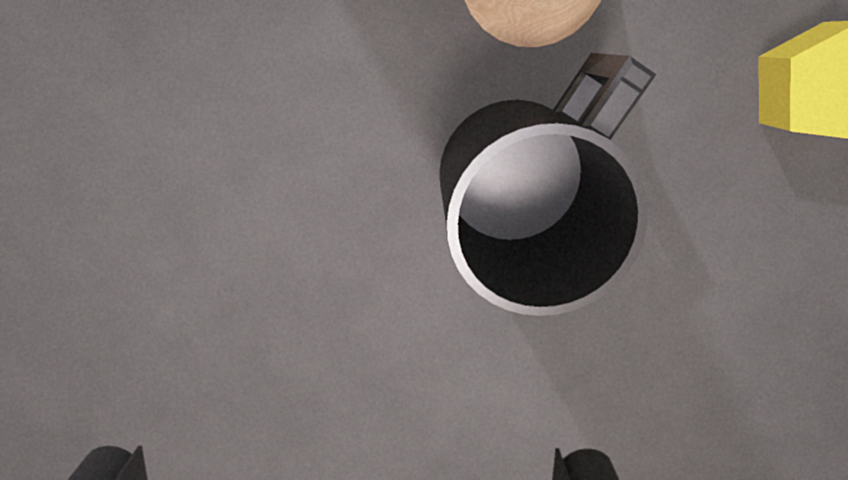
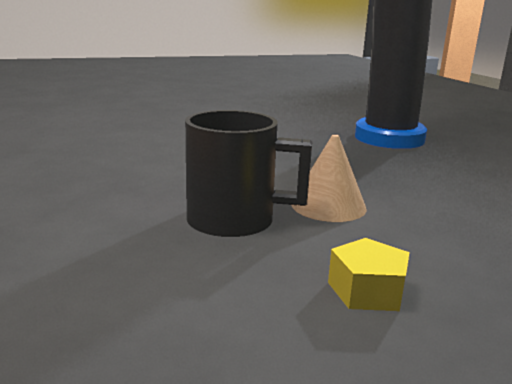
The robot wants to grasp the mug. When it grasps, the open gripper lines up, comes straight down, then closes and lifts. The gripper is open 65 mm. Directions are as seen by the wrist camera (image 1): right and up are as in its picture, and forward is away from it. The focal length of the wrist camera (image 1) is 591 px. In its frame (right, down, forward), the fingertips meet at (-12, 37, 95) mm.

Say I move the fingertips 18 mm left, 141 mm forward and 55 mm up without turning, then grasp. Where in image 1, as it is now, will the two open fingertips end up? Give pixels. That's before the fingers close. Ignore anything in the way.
(268, 194) and (431, 195)

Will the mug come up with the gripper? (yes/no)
no

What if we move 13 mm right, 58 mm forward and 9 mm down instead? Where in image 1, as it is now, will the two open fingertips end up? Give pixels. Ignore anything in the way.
(302, 419) and (553, 421)

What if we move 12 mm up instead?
(148, 398) and (554, 400)

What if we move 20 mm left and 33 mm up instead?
(21, 267) and (427, 271)

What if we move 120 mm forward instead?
(302, 341) and (480, 343)
